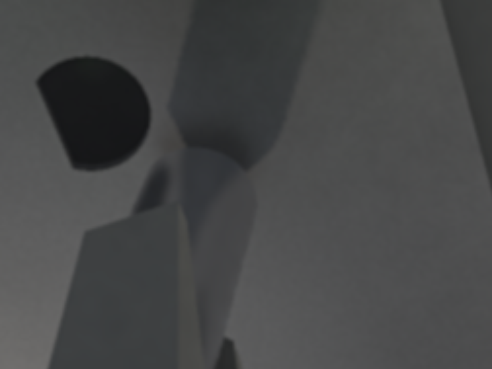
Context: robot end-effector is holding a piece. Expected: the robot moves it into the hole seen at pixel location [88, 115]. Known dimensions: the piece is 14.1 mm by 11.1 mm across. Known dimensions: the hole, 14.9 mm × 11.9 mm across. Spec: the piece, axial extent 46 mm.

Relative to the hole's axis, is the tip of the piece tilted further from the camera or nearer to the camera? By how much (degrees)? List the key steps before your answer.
If it were straight, the piece would be seen about 28° from end-on
It's seen about 27° from end-on
Its back end leans 28 - 27 = 1° nearer to the camera, so its tip points further from the camera
=> Further, 1°

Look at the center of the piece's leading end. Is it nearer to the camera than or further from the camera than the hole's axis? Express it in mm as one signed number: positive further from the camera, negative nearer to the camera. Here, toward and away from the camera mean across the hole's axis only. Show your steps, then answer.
Tip at [198, 199], hole at [88, 115]
Gap along the axis ≈ 3.7 mm
Pushed straight in, it lands at [199, 185]
Its miss has a component of 58.1 px further from the camera
Scale that way ≈ 7.57 px/mm
Offset = 58.1 / 7.57 = 7.7 mm
=> 7.7

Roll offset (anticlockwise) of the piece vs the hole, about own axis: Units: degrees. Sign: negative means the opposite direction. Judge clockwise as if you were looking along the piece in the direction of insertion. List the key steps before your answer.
Across its tip, its midline runs from [160, 208] to [237, 190]
Matched to the hole, that would run from [160, 208] to [237, 190]
So it's rolled about 0°
=> 0

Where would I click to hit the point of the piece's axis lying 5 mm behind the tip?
[192, 218]

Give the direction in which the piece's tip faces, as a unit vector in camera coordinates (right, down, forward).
[0.22, -0.48, 0.85]

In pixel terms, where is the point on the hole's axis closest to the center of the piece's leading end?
[85, 128]
